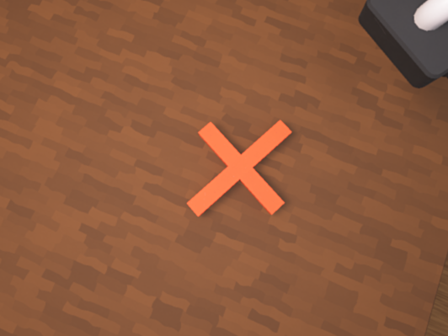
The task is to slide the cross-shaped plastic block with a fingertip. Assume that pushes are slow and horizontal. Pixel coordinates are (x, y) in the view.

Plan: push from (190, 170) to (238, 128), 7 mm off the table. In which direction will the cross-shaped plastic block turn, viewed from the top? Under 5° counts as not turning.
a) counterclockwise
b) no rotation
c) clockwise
c
